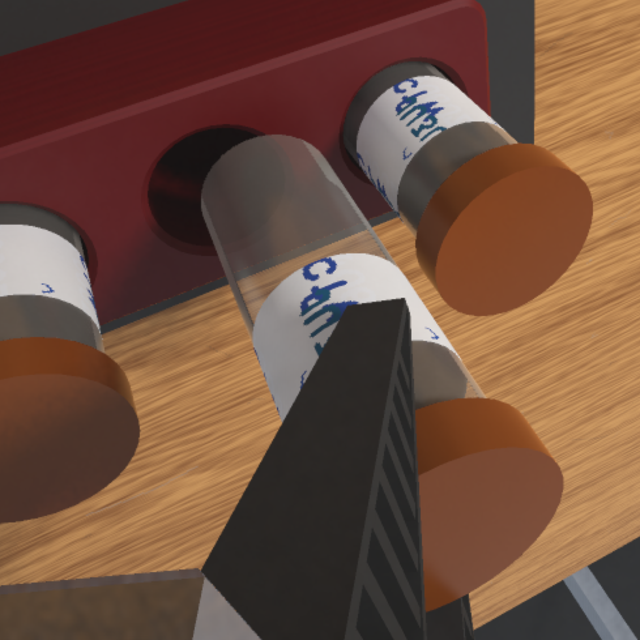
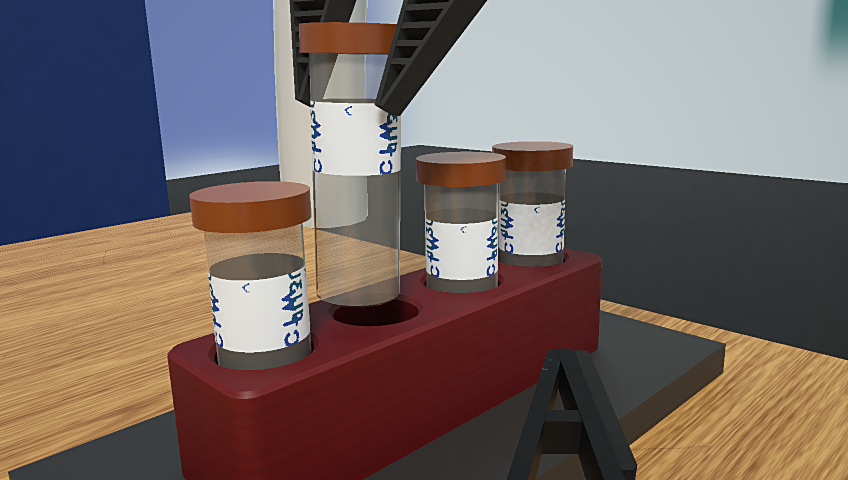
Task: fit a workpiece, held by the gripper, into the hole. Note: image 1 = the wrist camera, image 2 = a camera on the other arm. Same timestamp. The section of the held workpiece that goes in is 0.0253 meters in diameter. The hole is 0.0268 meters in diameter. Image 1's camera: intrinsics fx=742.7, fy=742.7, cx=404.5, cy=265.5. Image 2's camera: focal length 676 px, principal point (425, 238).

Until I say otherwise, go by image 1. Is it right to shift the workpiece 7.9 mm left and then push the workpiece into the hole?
Yes. It's already straight, so go ahead.
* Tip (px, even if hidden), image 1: (267, 192)
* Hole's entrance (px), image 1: (221, 193)
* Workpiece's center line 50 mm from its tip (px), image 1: (362, 373)
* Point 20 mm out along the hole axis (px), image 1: (249, 253)
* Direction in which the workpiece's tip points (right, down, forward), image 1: [-0.40, -0.58, 0.71]
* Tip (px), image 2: (358, 294)
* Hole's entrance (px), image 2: (375, 308)
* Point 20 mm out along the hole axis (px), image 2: (373, 247)
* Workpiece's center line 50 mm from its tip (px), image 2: (356, 128)
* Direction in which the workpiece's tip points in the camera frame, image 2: [-0.01, 0.97, 0.25]
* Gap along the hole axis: 7.0 mm
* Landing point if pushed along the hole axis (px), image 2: (359, 316)
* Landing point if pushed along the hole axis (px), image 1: (257, 174)
